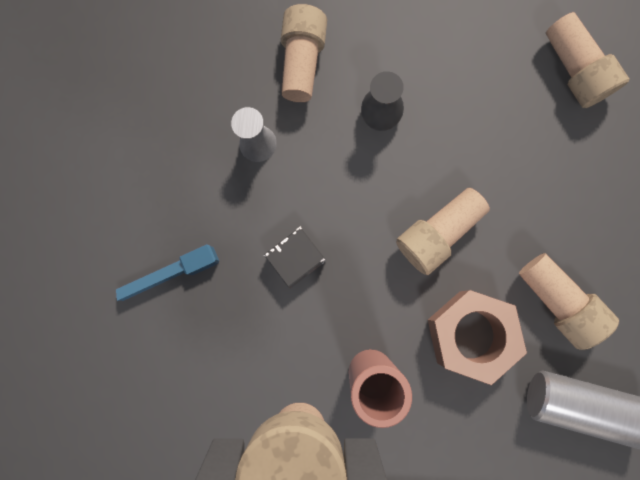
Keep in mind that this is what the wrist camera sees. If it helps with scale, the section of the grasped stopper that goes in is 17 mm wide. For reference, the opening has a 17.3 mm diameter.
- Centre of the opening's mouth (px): [381, 396]
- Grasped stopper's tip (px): [299, 429]
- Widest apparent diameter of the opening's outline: 48 px
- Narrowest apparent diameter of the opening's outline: 46 px
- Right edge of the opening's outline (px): [404, 396]
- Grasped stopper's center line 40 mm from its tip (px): [292, 476]
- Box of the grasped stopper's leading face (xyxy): [273, 402, 325, 457]
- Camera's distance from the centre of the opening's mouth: 19.5 cm
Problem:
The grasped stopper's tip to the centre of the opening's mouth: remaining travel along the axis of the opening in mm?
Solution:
Can't tell exactly when looking along the axis: about 29 to 49 mm. A look from the side would settle it.
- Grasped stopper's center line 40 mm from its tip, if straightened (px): [284, 475]
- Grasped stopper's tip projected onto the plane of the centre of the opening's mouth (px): [307, 405]
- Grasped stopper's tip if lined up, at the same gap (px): [391, 419]
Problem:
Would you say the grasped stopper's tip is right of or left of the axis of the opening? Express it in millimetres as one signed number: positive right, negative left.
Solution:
-27.7
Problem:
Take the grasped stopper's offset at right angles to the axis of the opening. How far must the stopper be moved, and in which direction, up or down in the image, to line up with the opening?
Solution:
3.3 mm up
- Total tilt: 3 deg
